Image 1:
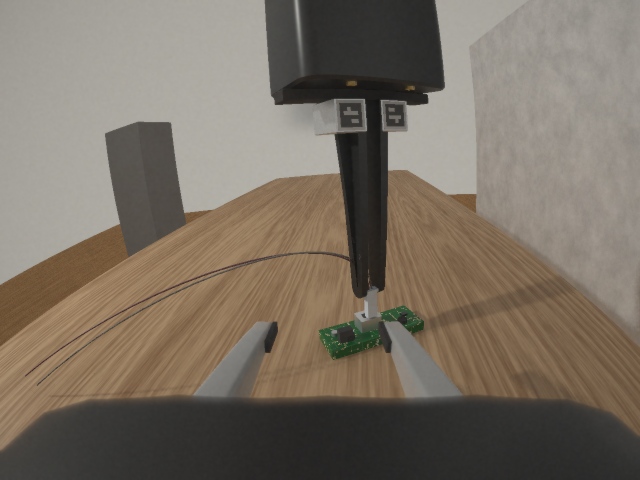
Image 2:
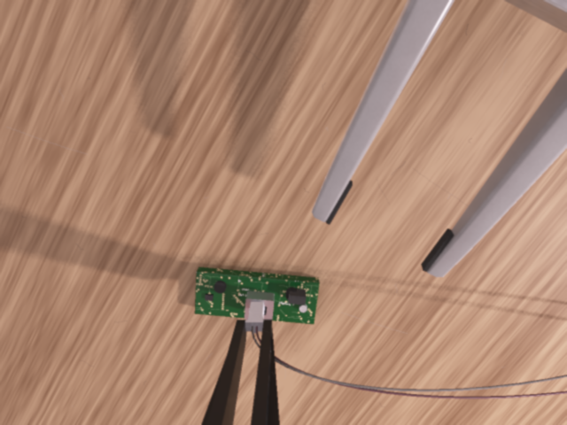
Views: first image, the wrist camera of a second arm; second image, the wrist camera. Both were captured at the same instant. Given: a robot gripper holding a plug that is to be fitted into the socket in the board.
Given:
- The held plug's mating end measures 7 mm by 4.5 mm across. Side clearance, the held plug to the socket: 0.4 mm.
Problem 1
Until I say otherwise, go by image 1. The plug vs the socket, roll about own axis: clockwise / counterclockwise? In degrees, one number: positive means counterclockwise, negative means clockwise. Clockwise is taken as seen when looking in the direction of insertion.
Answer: 6

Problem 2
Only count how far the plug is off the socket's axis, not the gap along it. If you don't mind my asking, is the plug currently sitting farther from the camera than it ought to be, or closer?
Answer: closer

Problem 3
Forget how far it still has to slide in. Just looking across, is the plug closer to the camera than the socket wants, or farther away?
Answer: closer

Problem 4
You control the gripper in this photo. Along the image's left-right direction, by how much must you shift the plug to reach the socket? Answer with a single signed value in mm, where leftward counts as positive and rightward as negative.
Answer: +2 mm

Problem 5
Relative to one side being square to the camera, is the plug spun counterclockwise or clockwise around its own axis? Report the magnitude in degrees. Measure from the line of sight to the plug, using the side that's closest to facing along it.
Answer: Can't tell exactly from this view: probably between 9 deg counterclockwise and 50 deg counterclockwise. I'd look again from closer, or from another side.
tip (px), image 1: [371, 315]
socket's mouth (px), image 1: [367, 314]
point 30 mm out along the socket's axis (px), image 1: [366, 272]
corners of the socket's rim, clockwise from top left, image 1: [360, 314], [371, 311], [375, 315], [364, 318]
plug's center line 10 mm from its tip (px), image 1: [370, 302]
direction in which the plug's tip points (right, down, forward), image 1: [0.09, 0.94, 0.32]
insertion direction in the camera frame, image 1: [0.08, 0.94, 0.34]
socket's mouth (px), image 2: [259, 310]
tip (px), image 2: [257, 305]
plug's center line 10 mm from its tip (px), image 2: [256, 316]
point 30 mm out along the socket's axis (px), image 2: [254, 345]
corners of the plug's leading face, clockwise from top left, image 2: [250, 301], [264, 301], [264, 309], [250, 309]
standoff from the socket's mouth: 0 mm
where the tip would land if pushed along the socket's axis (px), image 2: [257, 305]
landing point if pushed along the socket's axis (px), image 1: [371, 316]
